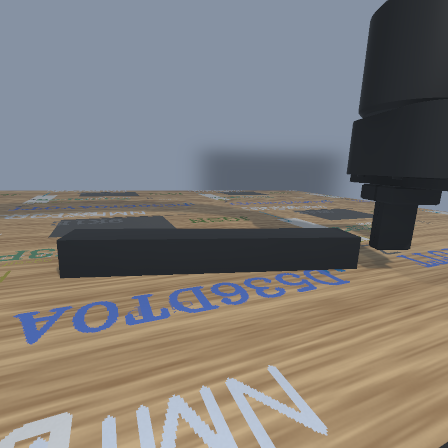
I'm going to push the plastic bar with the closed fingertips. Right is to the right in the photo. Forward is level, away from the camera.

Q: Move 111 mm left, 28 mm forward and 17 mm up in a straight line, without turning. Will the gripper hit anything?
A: Yes
